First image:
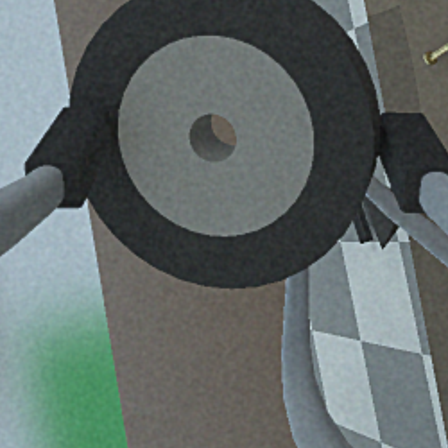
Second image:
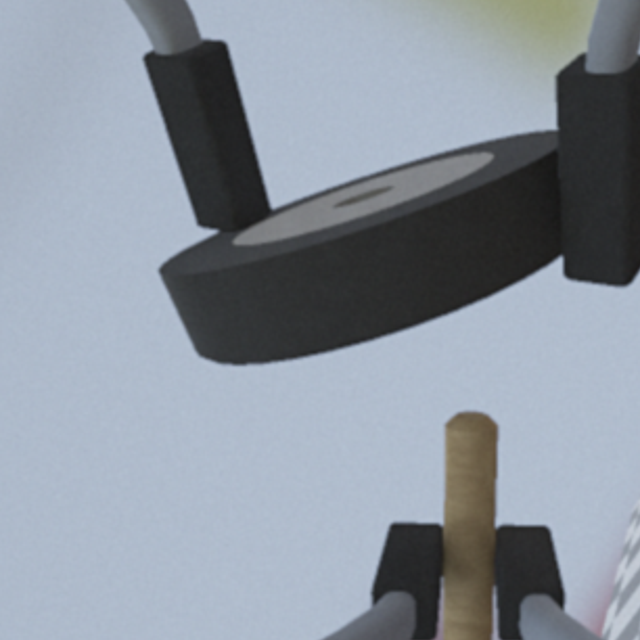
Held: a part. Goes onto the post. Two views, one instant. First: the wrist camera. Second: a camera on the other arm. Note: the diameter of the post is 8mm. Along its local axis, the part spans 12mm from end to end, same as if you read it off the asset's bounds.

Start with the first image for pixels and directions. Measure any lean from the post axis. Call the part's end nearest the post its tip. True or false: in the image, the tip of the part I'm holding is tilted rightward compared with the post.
True
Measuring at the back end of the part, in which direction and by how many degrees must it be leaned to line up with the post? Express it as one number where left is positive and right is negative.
-12.9°
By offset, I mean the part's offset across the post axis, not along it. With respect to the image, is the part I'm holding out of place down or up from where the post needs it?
down
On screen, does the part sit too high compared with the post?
No
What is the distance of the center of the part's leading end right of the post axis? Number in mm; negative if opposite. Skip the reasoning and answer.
-11.0
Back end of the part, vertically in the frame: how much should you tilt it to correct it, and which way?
14.5°, up
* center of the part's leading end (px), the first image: (232, 123)
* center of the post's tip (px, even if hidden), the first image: (289, 108)
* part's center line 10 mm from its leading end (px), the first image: (216, 135)
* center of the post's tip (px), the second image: (471, 415)
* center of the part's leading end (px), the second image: (392, 280)
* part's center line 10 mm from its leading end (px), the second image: (368, 211)
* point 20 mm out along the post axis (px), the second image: (474, 277)
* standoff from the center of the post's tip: 19.1 mm
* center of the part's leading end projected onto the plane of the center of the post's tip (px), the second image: (394, 411)
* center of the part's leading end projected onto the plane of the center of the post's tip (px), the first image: (239, 125)
